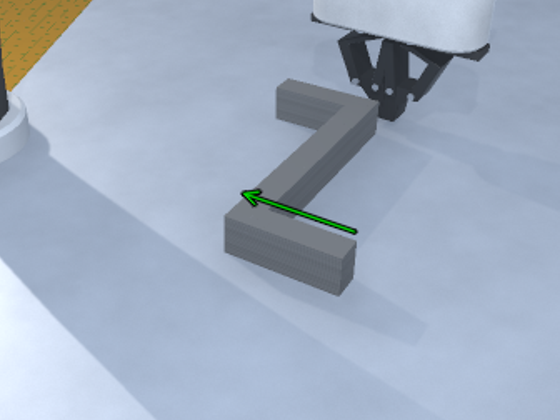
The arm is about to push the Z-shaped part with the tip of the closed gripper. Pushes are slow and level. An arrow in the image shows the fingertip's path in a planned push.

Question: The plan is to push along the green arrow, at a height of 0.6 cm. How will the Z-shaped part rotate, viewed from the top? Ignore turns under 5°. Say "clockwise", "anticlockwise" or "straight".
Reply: clockwise
